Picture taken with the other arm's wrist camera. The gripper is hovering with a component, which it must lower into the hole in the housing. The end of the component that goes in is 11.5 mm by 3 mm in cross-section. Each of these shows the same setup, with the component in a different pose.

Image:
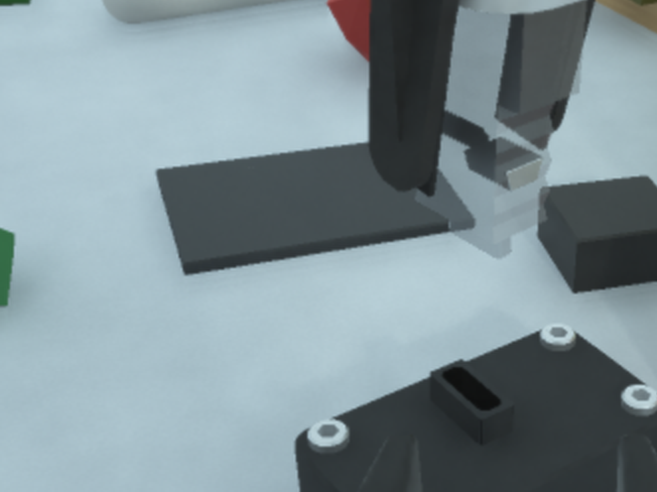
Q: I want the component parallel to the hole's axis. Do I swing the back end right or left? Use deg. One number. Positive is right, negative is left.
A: -1
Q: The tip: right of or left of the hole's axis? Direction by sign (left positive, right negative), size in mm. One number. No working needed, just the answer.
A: -1.0
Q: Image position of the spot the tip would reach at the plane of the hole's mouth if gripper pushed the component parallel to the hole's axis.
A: [477, 393]
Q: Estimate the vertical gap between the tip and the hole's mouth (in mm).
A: 29.7

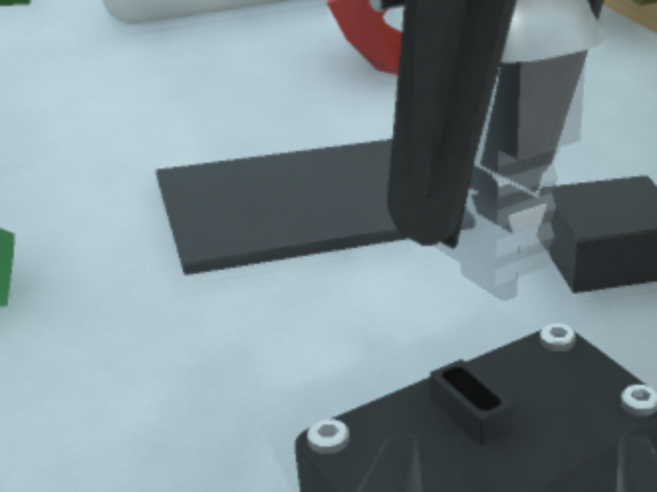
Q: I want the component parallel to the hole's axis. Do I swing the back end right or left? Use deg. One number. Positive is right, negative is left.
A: 0
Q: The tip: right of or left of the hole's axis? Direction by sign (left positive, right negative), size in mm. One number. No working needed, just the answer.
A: -2.5
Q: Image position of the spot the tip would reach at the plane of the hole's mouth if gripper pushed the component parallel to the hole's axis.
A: [486, 392]
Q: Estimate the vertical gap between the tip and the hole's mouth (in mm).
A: 21.8

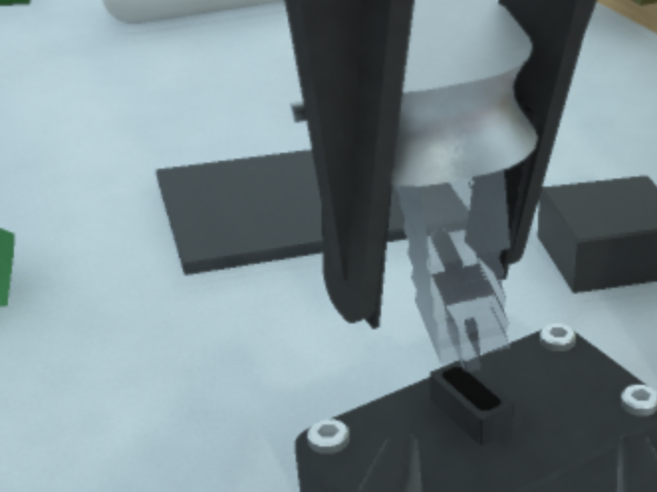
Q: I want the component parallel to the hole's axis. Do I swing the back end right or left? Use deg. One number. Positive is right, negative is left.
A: +6
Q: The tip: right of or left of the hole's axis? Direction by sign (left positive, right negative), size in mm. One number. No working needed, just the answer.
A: +1.1
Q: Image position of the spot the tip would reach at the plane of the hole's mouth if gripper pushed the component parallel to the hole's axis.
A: [464, 396]
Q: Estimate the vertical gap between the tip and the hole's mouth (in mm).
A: 9.8

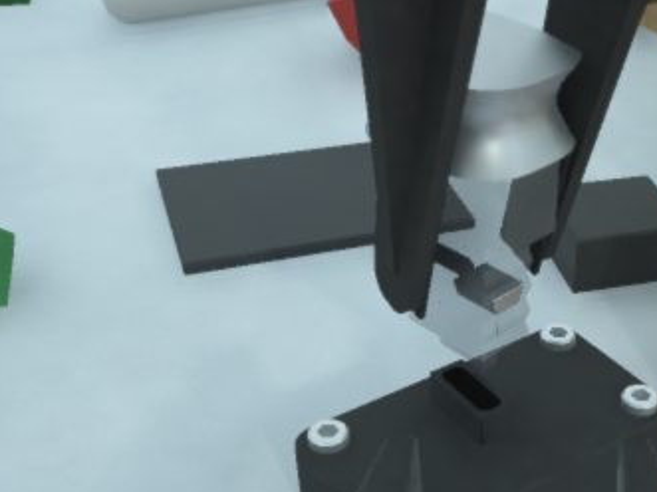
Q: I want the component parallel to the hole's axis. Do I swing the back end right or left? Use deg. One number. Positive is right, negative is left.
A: 0
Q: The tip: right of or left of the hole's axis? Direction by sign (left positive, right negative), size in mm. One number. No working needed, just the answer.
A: +0.6
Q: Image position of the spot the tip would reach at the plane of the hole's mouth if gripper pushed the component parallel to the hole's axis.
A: [467, 376]
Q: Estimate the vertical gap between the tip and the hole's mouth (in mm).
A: 5.1

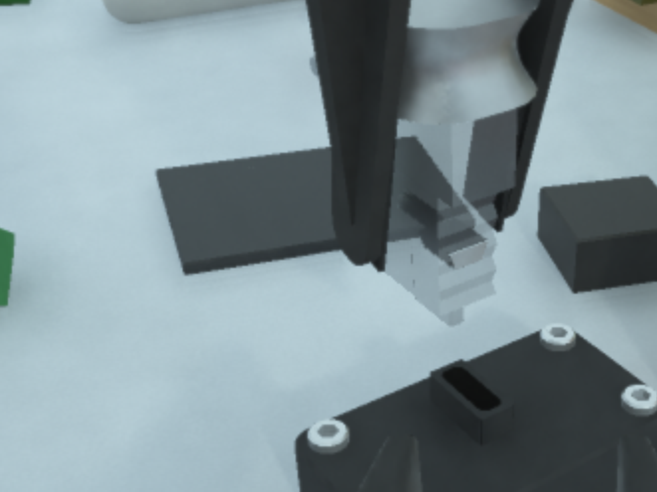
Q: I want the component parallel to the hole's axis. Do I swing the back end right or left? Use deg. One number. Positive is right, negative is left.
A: 0
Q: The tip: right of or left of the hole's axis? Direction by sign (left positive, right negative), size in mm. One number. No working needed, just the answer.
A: +5.5
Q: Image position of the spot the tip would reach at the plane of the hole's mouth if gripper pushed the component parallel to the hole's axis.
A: [439, 364]
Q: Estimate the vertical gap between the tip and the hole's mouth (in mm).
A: 11.6

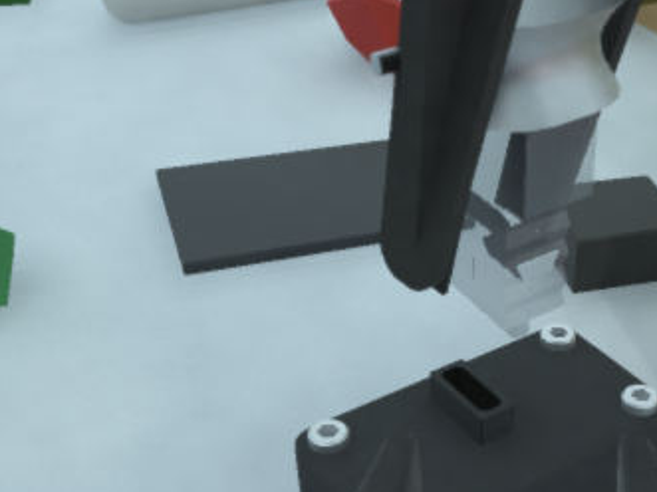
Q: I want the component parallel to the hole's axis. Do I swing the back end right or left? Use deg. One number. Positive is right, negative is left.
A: +1
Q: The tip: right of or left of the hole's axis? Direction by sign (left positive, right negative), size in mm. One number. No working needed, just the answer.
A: -4.6
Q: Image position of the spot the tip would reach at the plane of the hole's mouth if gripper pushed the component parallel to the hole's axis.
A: [498, 412]
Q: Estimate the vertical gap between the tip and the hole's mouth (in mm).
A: 19.1

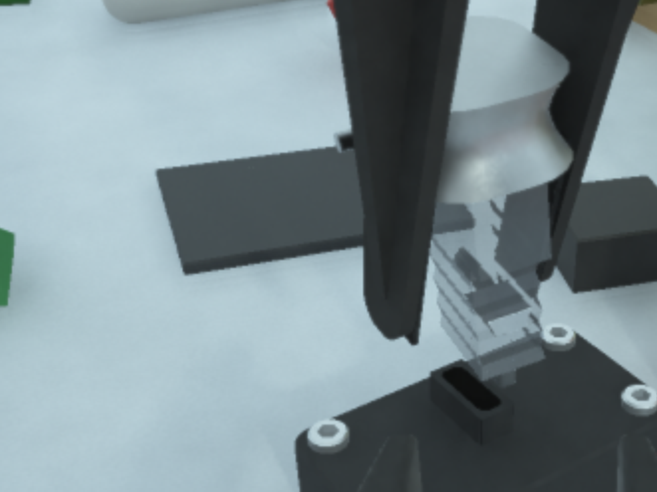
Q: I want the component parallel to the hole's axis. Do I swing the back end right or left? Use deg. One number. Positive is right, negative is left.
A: +6
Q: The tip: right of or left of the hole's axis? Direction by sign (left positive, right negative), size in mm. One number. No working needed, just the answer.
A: -3.8
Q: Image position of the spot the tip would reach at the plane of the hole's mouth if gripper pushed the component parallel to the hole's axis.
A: [493, 394]
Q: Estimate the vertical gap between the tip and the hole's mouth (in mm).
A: 5.7
